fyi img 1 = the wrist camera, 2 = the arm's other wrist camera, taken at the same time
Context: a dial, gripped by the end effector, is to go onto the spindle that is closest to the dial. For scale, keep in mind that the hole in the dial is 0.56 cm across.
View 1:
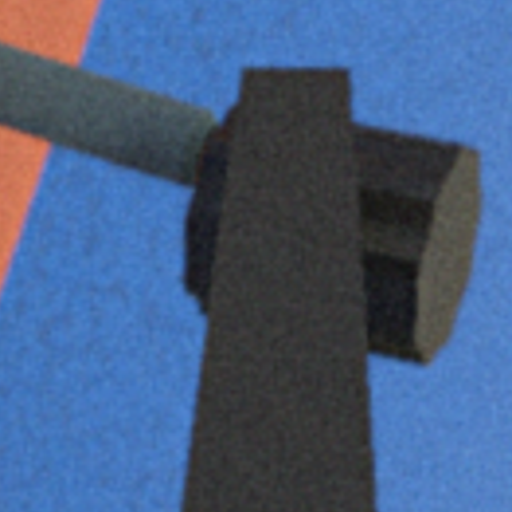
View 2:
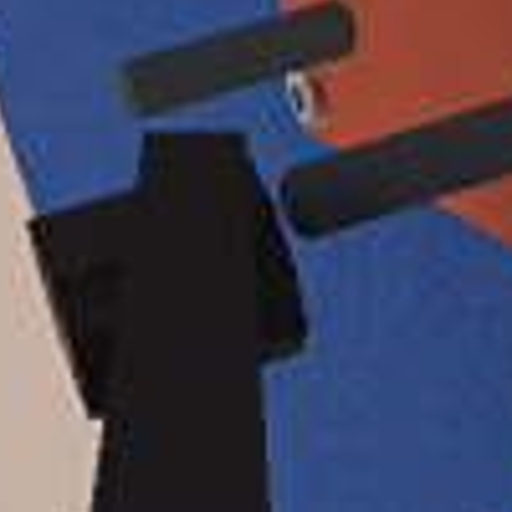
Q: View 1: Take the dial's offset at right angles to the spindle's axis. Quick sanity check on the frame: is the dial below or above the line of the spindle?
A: Below
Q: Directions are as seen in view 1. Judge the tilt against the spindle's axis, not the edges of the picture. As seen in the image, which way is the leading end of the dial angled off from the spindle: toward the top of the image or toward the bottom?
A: bottom
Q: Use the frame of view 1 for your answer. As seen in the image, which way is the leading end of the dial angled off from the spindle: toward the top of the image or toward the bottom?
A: bottom
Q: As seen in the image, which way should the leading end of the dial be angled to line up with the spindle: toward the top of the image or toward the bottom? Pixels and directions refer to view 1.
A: top
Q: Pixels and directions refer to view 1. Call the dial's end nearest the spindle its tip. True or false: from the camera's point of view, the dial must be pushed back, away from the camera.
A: True
